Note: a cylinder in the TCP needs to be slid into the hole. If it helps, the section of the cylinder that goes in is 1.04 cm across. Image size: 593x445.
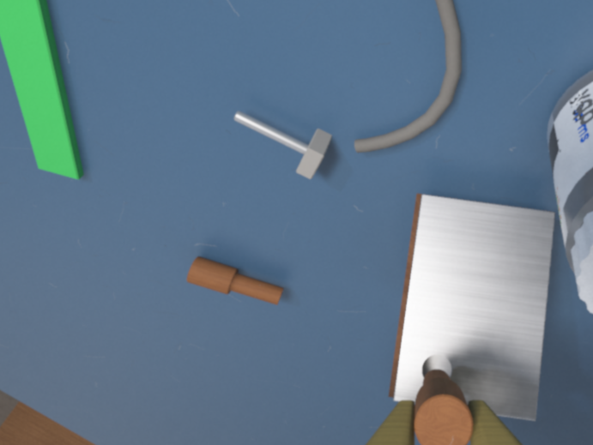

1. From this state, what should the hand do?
It's lined up and straight, so slide it straight in.
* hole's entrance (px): [436, 370]
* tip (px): [436, 383]
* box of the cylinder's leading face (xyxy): [422, 368, 451, 398]
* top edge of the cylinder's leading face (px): [436, 368]
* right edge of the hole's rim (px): [451, 370]
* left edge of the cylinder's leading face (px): [422, 383]
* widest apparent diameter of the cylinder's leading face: 30 px
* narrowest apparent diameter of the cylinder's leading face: 28 px
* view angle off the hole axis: 11°
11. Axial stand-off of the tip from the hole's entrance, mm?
Hard to tell when looking along the axis: probably 19 to 42 mm. A look from the side would help.
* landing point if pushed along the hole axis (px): [434, 370]
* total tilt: 0°
